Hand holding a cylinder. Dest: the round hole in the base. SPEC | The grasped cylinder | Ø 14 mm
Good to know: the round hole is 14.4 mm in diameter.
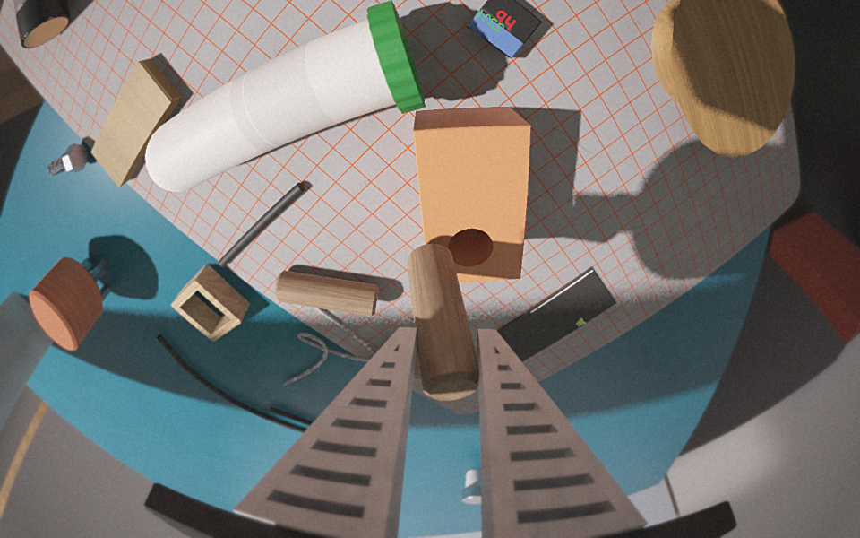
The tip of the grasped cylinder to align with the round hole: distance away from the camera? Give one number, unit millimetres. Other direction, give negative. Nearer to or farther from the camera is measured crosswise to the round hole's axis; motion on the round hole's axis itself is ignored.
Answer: -0.3
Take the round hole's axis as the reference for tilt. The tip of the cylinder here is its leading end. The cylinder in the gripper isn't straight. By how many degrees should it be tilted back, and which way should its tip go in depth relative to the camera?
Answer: 9.3°, tip away from the camera
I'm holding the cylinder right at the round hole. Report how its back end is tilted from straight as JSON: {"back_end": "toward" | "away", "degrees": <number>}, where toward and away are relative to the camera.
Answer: {"back_end": "away", "degrees": 9.3}
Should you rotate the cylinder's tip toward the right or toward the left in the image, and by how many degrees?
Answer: Toward the right, 5.4°
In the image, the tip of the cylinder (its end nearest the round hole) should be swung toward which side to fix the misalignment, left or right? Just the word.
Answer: right
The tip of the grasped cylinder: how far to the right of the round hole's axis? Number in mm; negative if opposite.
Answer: -13.0
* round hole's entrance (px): [470, 248]
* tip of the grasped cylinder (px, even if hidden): [429, 257]
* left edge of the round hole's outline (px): [447, 250]
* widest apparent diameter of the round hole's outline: 46 px
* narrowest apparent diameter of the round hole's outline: 38 px
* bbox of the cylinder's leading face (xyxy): [411, 244, 447, 270]
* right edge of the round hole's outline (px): [493, 245]
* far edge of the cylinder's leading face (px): [431, 270]
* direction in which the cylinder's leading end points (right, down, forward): [-0.13, -0.71, 0.69]
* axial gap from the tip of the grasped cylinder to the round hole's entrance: 2.3 mm
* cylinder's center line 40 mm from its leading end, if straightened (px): [431, 361]
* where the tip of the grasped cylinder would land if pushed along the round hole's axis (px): [429, 253]
